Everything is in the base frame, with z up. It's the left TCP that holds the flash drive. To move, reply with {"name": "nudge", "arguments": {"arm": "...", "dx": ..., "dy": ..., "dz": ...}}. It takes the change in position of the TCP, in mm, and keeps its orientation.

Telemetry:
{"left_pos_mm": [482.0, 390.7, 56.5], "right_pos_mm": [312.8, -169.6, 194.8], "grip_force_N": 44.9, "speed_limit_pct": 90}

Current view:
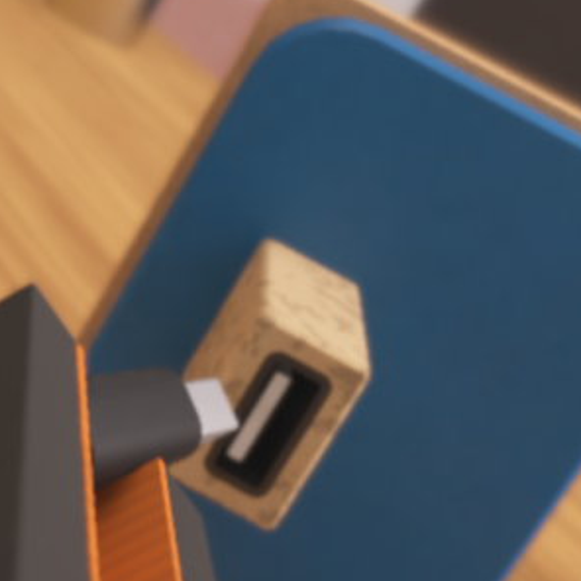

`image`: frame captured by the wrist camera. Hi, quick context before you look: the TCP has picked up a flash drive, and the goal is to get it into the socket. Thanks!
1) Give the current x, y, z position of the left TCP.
[482.0, 390.7, 56.5]
